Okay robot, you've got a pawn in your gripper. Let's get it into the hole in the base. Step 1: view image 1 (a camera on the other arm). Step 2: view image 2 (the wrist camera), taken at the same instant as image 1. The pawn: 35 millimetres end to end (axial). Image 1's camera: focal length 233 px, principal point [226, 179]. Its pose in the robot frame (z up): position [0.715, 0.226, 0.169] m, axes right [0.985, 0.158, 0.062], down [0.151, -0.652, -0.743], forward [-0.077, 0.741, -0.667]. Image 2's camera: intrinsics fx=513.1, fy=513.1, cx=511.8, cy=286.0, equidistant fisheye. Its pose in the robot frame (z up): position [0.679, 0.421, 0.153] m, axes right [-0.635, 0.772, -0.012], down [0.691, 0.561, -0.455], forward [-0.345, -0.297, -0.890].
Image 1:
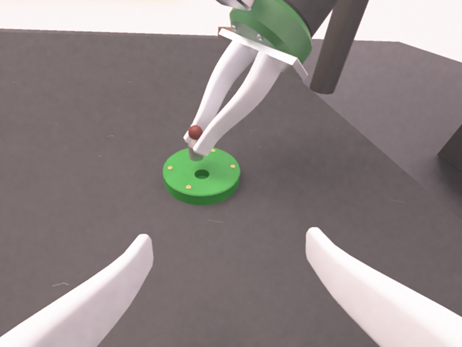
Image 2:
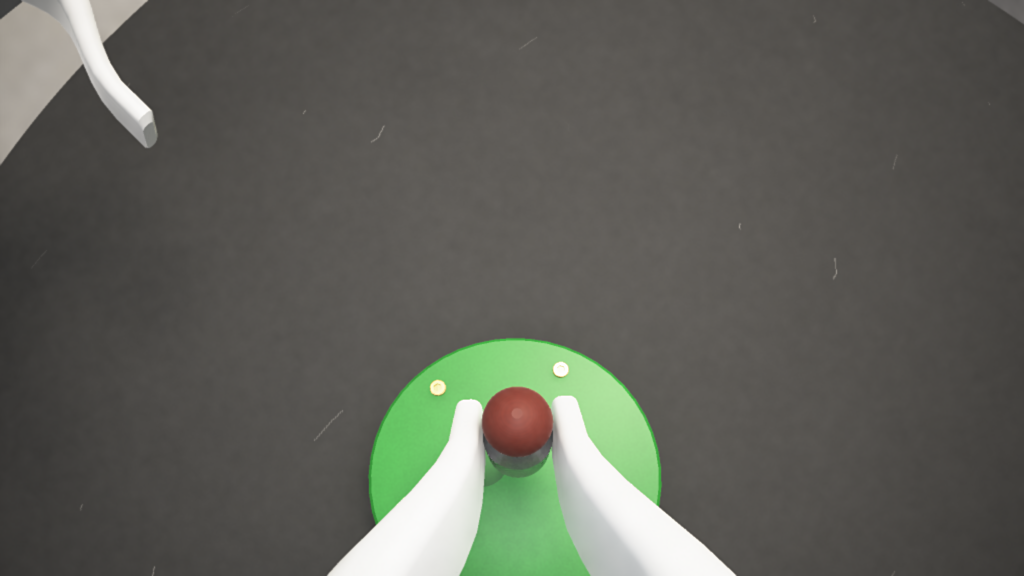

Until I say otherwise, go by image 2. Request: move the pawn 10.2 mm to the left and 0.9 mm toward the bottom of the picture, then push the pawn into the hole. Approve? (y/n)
Yes. It's already straight, so go ahead.
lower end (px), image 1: [196, 157]
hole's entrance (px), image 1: [201, 174]
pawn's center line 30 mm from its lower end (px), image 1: [195, 130]
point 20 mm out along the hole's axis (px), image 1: [201, 158]
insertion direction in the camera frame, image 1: [-0.06, 0.74, 0.67]
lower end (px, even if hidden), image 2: [518, 447]
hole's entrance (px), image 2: [480, 459]
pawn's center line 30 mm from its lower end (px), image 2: [517, 419]
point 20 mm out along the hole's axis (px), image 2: [474, 447]
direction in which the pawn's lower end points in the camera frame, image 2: [0.02, 0.47, 0.88]
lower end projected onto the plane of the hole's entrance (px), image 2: [518, 456]
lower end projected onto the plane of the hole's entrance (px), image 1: [196, 168]

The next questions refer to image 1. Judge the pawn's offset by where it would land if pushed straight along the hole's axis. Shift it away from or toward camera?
Toward

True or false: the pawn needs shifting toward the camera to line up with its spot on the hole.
True
